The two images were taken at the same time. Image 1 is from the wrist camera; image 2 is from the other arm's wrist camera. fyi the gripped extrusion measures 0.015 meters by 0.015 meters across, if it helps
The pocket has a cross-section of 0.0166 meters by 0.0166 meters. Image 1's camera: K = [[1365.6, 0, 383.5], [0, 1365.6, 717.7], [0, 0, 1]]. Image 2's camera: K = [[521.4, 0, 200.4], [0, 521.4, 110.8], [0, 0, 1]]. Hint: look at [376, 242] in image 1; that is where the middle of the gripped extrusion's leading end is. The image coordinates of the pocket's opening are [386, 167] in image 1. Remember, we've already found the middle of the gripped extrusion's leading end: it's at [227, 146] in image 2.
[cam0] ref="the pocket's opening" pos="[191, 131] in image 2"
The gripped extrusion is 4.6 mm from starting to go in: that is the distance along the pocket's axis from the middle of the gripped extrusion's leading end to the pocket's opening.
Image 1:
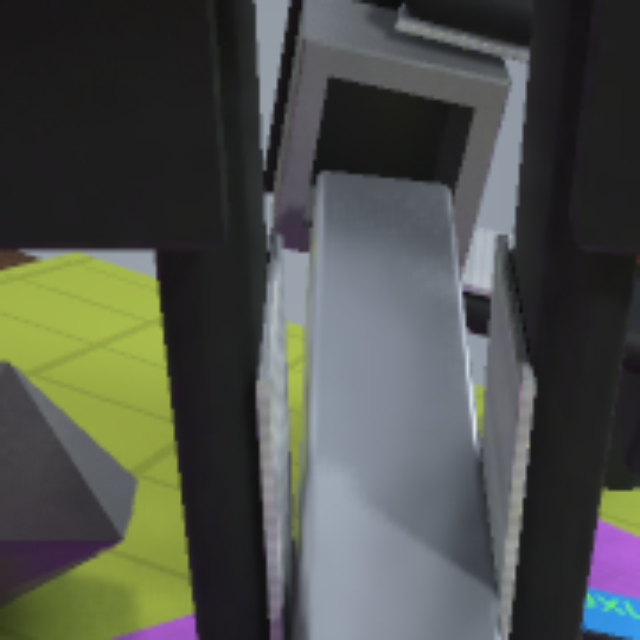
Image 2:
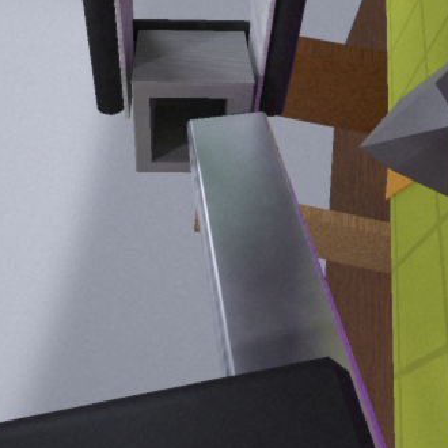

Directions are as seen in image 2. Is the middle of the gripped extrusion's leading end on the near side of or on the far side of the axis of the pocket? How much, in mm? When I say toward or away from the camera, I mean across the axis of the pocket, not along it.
Far side, 0.5 mm
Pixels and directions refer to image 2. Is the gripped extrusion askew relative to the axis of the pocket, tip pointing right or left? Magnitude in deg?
Left, 5°
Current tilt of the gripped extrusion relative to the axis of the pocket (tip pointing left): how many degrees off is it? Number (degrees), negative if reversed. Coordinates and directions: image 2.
5
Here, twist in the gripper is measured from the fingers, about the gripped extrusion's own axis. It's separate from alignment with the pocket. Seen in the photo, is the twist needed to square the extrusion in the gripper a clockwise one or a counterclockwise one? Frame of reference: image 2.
It's a counterclockwise twist.
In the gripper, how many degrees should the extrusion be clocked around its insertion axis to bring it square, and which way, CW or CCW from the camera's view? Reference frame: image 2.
6° CCW
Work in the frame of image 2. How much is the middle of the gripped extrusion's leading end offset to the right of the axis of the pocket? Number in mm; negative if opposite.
6.8
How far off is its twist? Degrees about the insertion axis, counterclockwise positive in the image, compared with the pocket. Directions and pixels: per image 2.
+5
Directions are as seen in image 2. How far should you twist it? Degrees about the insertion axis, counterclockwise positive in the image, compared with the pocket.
-5
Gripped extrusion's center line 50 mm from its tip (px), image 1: [384, 504]
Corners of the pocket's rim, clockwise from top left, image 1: [328, 75], [475, 107], [440, 252], [302, 225]
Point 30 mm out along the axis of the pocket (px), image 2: [194, 253]
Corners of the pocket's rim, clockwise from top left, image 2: [149, 97], [236, 98], [230, 162], [151, 162]
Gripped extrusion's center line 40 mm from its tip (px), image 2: [275, 342]
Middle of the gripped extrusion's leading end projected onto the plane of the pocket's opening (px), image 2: [226, 131]
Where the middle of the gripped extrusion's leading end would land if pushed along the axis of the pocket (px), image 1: [375, 227]
